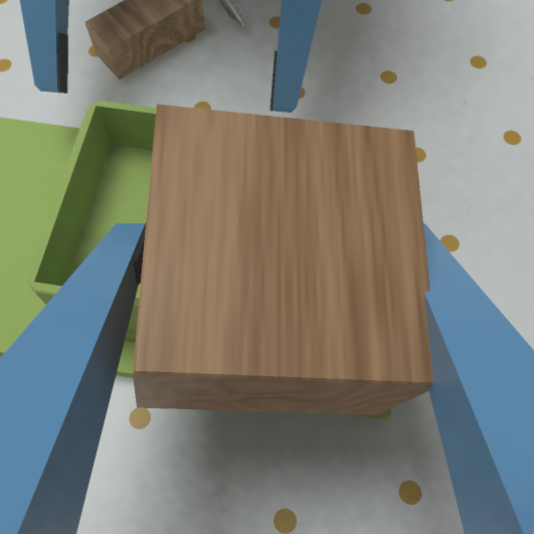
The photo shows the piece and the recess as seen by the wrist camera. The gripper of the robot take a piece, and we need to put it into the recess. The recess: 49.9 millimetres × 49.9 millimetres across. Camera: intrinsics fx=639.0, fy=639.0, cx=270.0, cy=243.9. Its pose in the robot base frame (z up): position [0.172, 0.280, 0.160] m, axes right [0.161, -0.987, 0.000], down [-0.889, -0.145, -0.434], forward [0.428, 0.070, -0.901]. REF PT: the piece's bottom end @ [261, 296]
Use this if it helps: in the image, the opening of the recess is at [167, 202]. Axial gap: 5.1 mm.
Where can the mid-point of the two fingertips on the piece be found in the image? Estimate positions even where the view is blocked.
[270, 232]
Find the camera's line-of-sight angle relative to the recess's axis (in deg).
31 degrees
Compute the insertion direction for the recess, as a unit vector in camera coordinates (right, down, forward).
[0.00, 0.43, 0.90]
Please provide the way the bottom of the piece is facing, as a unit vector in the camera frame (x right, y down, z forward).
[-0.17, 0.39, 0.90]
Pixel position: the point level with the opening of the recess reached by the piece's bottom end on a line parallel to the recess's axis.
[261, 304]
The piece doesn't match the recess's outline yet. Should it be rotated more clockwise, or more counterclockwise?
It should be rotated more clockwise.
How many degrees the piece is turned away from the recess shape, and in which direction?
9° counterclockwise
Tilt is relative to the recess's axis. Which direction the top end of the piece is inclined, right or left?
It is inclined to the right.
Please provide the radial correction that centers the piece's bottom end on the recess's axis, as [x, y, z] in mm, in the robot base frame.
[22.1, 26.6, 0.0]
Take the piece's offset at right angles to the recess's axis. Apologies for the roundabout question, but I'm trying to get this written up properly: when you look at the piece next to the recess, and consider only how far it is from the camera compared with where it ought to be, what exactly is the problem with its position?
It's too close to the camera
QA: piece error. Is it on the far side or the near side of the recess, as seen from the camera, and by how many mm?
Near side, 30.2 mm
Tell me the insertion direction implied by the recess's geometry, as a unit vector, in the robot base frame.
[0.00, 0.00, -1.00]
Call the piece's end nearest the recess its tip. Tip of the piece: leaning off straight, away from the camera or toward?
Away
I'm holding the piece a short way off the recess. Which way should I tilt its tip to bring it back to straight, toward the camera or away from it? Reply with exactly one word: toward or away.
toward
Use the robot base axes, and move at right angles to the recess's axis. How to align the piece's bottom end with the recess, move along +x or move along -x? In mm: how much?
+x, 22.1 mm
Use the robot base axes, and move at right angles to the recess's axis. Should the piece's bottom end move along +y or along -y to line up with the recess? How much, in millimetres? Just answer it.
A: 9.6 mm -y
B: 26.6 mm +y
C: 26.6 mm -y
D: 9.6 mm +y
B
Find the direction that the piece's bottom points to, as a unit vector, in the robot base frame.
[0.01, 0.17, -0.98]
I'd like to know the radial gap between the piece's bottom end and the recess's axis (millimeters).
34.6 mm
